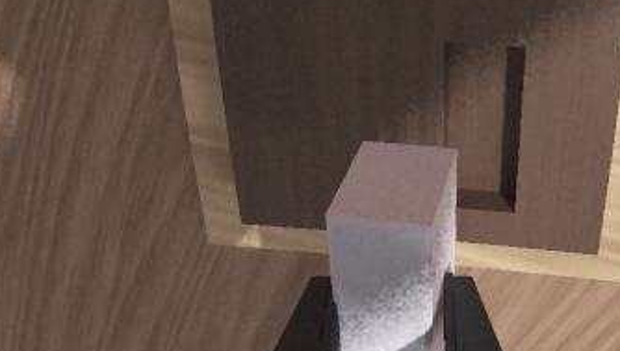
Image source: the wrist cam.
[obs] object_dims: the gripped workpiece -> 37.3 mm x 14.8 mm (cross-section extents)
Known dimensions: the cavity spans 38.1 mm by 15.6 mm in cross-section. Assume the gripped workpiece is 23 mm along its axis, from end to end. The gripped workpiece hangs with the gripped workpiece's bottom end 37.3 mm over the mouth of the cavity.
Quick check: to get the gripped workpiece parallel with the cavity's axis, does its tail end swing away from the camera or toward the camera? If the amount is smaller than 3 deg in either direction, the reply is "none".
none

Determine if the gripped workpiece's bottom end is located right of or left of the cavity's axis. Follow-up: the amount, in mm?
left, 7 mm

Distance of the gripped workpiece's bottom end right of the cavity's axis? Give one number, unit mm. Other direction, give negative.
-7

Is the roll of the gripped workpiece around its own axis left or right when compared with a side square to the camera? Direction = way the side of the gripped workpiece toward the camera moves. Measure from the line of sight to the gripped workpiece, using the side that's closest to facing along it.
left

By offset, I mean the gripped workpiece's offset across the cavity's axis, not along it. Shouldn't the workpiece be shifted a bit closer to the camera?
Yes
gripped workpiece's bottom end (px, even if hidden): (412, 239)
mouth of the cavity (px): (481, 131)
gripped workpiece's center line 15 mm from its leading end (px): (393, 295)
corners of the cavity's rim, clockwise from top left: (444, 41), (525, 47), (514, 213), (442, 206)
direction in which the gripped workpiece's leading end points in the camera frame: [0.18, -0.66, 0.73]
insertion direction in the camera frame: [0.15, -0.65, 0.74]
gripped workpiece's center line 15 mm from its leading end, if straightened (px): (396, 294)
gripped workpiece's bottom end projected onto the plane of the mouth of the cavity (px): (443, 136)
